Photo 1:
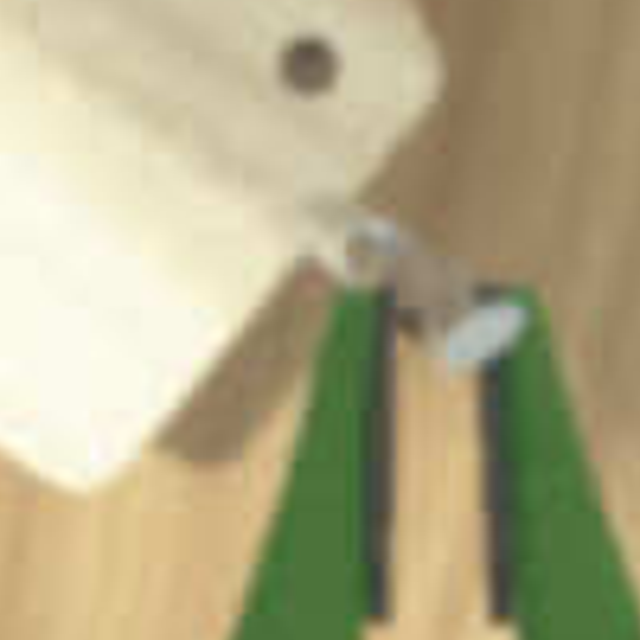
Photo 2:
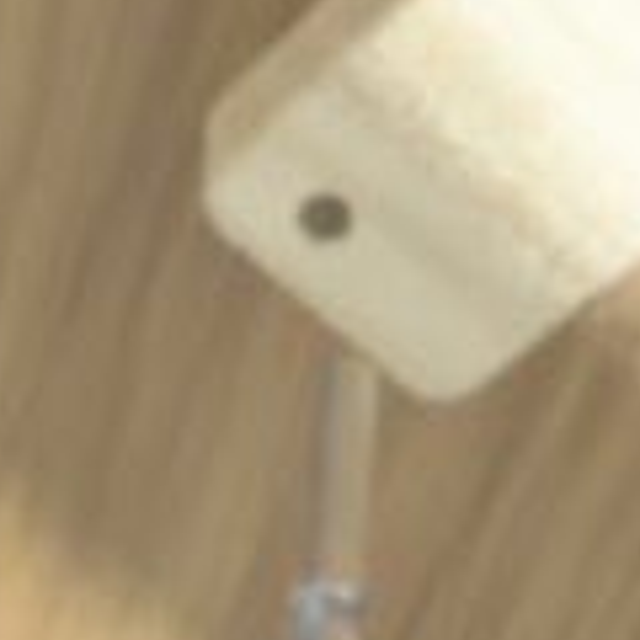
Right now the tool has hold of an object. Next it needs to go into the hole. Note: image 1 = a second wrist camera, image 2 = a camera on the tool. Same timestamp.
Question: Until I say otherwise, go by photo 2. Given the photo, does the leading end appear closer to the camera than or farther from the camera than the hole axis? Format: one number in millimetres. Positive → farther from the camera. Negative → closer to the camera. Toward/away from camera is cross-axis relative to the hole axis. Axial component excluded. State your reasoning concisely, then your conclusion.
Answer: Photo 2: leading end at (347, 372), hole at (325, 219)
Photo 1: leading end at (329, 224), hole at (308, 67)
Let g be the gap along the axis, d the offset away from photo 2's camera, and s the offset to the right in photo 2
s ≈ 0.6 mm
In photo 2 it looks 14.9 mm out along the axis: 0.44 g + 0.9 d = 14.9
In photo 1 it looks 14.0 mm out along the axis: 0.25 g - 0.97 d + 0.05 s = 14.0
Solving: g = 41.5 mm, d = -3.7 mm
Answer: -3.7
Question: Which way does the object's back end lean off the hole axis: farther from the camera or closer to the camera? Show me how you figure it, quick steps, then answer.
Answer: If it were straight, the object would be seen about 32° from end-on
It's seen about 44° from end-on
Its back end leans 44 - 32 = 12° farther from the camera, so its leading end points closer to the camera
Answer: Farther
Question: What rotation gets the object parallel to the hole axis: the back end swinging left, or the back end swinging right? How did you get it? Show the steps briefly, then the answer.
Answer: Leading end at (347, 372)
20 mm back along its center line: (333, 532)
If it were straight, that would be at (361, 496)
The difference has a component of 31.5 px left
At about 11.83 px/mm, that's 31.5 / 11.83 = 2.7 mm
Its back end leans asin(2.7 / 20) = 8° that way, so its leading end points right
Answer: Right
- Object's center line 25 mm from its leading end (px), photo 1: (374, 257)
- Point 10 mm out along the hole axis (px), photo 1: (312, 91)
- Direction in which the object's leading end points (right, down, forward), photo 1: [-0.20, -0.12, 0.97]
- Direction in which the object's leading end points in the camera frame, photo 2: [0.22, -0.62, 0.75]
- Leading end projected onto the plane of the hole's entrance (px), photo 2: (327, 190)
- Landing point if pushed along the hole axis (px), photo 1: (310, 100)
